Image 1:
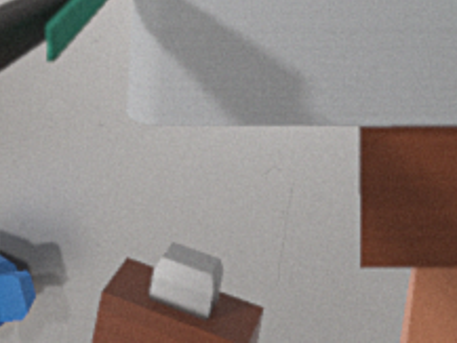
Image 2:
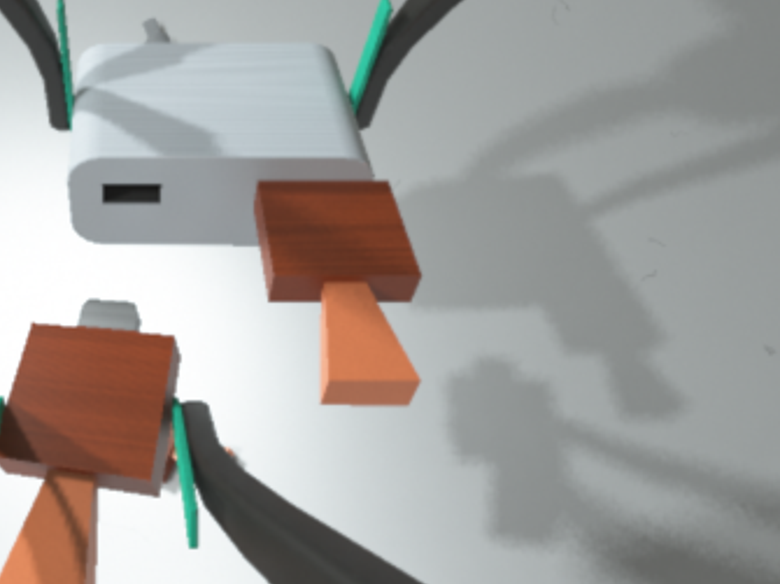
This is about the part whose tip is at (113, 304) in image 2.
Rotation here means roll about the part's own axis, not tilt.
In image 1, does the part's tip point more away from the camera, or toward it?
toward

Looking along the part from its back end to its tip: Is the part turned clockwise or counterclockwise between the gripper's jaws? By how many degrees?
counterclockwise, 11°
